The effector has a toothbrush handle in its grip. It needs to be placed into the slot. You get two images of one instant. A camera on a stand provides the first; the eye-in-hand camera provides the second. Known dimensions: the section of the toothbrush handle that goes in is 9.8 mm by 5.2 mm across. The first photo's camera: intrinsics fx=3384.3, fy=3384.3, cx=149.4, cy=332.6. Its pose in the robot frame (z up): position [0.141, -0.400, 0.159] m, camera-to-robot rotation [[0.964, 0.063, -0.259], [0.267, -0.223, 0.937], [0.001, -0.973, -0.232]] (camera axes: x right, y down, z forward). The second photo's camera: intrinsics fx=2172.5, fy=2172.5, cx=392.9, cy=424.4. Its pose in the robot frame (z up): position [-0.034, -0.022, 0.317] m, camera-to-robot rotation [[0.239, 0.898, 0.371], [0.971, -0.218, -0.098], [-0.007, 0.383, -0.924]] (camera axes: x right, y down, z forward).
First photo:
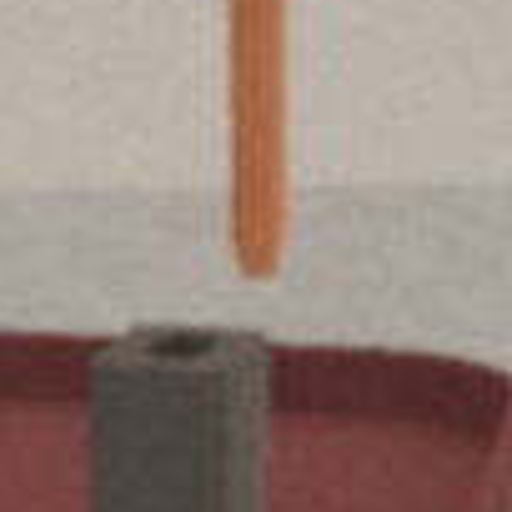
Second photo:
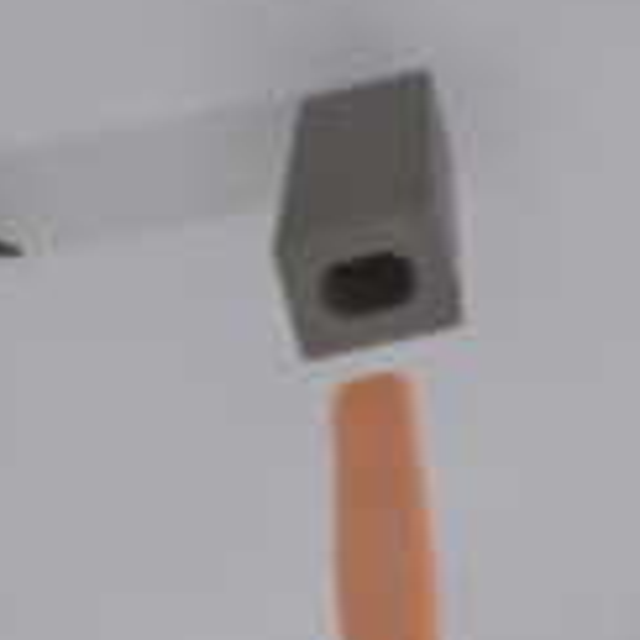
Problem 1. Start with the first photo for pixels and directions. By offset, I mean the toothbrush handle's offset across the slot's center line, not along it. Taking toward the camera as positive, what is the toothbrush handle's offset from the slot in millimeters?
4 mm

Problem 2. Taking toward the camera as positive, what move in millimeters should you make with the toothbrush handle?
-4 mm

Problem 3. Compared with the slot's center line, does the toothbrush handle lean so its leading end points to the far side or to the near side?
near side

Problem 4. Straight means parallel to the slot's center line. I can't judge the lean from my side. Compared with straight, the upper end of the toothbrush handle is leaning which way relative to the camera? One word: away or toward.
away

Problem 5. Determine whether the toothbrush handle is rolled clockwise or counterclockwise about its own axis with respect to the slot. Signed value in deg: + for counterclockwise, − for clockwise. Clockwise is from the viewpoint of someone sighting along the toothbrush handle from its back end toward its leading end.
1
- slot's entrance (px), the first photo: [180, 346]
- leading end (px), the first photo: [259, 273]
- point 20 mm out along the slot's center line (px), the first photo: [181, 169]
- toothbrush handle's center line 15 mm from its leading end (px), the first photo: [258, 137]
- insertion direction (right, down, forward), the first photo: [0.00, 0.97, 0.23]
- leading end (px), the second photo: [372, 387]
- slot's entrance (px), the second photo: [368, 285]
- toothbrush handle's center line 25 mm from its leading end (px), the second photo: [377, 464]
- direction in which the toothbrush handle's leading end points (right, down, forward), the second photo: [-0.03, -0.35, 0.94]
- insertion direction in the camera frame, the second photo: [0.01, -0.38, 0.92]
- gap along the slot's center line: 0.9 cm
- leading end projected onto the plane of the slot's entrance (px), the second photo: [373, 359]
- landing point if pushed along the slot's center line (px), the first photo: [259, 355]
